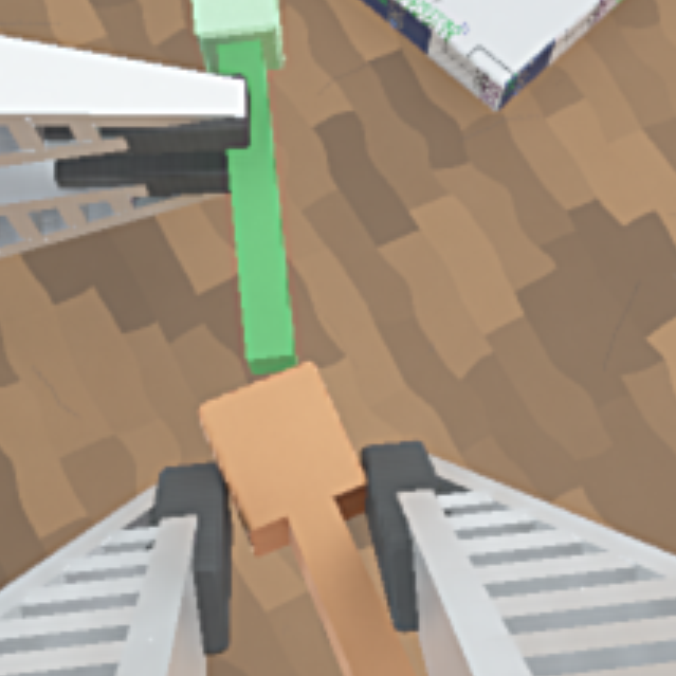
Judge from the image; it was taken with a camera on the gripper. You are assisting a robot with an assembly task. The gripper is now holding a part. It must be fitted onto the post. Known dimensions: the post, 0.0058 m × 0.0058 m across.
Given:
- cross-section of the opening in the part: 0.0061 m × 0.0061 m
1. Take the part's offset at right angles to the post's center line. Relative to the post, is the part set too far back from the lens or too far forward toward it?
Too far forward toward the lens, 35 mm.
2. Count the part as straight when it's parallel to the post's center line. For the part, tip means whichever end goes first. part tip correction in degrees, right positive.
17
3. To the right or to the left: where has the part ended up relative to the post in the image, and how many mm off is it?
To the left, 2 mm
